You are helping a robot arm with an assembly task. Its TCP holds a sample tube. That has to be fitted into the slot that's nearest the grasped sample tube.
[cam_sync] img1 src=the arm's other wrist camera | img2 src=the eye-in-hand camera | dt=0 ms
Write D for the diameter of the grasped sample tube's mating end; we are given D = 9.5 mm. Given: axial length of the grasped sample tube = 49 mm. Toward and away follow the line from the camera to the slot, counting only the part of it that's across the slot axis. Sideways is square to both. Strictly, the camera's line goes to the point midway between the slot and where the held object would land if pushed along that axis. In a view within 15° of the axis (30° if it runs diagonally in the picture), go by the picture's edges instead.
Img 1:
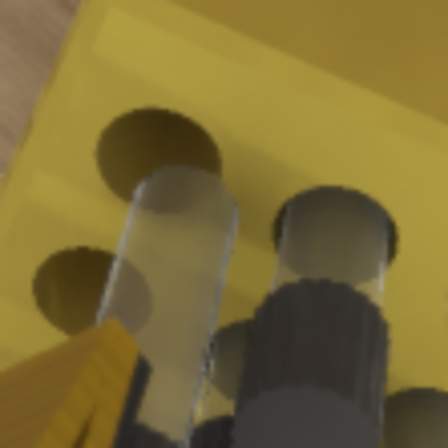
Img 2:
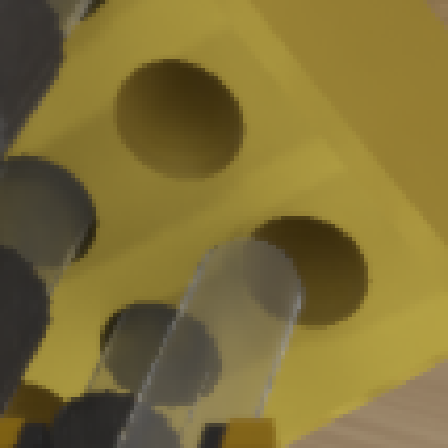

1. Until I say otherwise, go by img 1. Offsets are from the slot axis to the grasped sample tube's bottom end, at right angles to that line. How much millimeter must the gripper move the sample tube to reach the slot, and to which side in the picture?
3 mm to the left
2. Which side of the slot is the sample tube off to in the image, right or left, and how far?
Right, 3 mm
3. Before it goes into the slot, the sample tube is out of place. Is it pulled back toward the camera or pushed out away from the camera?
Pushed out
